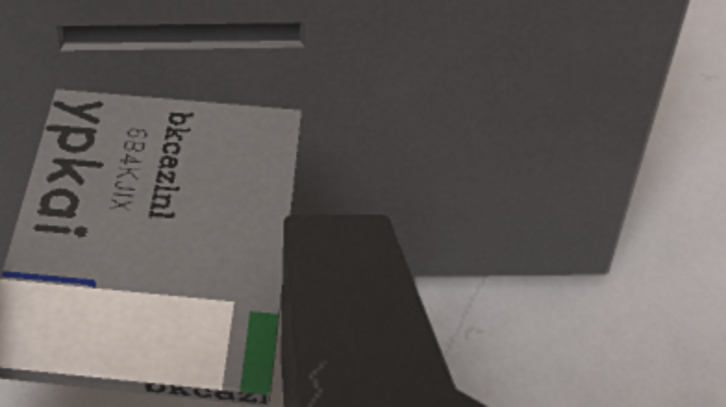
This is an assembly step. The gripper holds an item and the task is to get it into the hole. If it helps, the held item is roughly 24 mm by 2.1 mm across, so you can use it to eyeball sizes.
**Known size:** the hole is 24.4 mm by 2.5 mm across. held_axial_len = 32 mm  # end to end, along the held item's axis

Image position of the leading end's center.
[178, 105]
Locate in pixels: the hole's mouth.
[181, 36]
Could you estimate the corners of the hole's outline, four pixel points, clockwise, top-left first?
[61, 29], [300, 26], [300, 43], [64, 47]
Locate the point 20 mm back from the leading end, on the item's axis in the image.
[145, 268]
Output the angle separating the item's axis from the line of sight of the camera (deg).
46
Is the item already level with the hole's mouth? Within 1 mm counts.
no
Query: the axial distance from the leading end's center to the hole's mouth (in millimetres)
9.9
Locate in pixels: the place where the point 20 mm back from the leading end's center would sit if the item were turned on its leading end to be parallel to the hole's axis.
[172, 269]
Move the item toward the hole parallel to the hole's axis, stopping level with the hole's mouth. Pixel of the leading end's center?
[180, 37]
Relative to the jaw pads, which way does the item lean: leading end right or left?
right
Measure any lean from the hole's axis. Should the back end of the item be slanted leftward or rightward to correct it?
It should be slanted rightward.
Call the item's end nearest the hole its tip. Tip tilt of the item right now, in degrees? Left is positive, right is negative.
-7°
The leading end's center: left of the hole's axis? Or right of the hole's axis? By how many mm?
0.1 mm left
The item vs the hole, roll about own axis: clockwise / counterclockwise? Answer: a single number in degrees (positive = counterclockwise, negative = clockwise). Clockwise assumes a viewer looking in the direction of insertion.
-1
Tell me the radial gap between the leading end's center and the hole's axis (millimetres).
0.2
